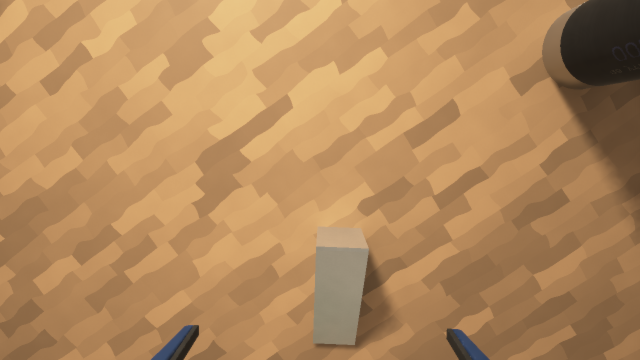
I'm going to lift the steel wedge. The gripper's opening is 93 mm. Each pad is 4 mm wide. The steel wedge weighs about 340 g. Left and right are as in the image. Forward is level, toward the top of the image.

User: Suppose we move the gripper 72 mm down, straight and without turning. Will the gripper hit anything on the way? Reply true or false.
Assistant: false
